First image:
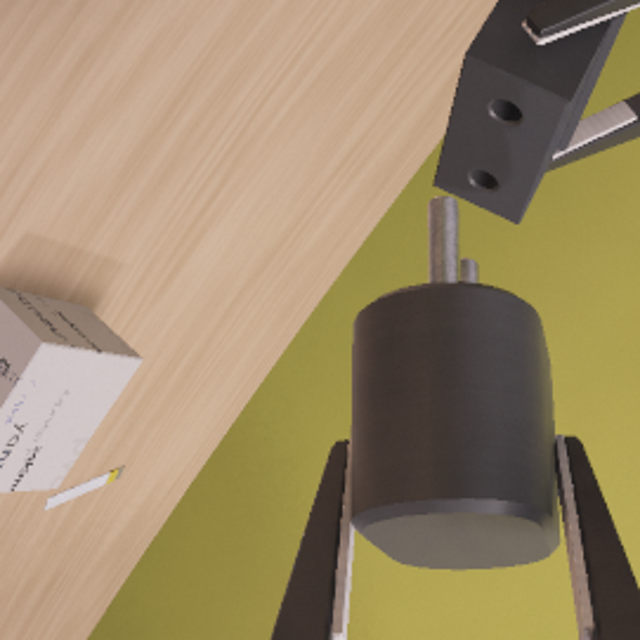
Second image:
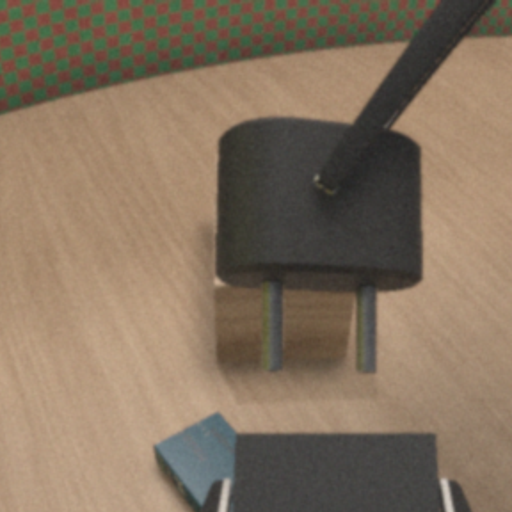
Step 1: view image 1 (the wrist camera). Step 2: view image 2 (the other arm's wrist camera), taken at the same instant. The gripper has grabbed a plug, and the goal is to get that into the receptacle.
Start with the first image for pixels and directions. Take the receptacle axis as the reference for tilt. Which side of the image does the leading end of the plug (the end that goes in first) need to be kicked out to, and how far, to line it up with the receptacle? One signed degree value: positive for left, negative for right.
-25°
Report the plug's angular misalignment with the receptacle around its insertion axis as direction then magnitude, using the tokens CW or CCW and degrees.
CCW 18
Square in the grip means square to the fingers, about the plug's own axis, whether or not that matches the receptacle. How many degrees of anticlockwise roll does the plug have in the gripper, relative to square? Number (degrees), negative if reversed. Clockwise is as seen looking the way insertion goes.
10
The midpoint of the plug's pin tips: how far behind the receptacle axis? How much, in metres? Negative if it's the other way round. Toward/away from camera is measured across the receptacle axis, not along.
0.0027
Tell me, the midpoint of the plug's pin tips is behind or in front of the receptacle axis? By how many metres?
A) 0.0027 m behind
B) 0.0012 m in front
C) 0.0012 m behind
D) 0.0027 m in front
A
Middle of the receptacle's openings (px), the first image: [493, 148]
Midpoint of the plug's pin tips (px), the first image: [454, 233]
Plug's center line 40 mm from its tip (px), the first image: [461, 495]
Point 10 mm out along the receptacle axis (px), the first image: [467, 195]
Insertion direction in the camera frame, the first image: [0.41, -0.85, 0.32]
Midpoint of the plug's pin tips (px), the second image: [320, 373]
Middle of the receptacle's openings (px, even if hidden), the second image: [335, 448]
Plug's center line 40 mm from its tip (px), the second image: [320, 173]
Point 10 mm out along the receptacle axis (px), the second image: [335, 399]
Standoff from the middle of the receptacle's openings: 0.0154 m
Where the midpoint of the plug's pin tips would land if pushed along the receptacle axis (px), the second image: [320, 447]
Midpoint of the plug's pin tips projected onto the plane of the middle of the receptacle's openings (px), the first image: [494, 160]
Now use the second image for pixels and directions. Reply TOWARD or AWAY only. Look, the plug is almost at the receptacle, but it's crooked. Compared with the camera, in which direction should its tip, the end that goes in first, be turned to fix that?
TOWARD
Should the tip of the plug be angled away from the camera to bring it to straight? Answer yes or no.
no
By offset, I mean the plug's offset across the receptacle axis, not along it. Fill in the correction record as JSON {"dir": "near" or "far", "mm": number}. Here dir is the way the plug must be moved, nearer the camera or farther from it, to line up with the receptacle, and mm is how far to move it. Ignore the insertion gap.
{"dir": "far", "mm": 0.7}
